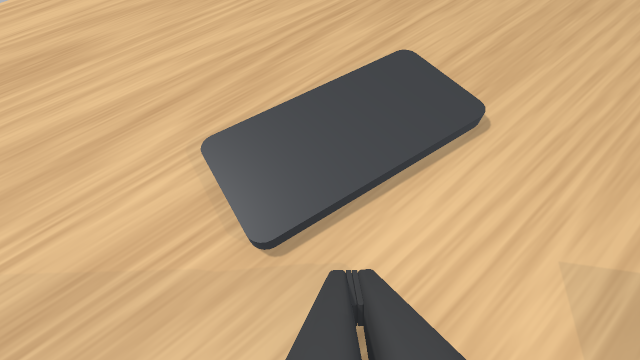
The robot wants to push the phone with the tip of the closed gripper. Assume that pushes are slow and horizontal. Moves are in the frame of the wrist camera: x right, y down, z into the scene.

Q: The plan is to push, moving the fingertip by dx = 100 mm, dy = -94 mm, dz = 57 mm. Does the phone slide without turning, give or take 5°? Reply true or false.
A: true
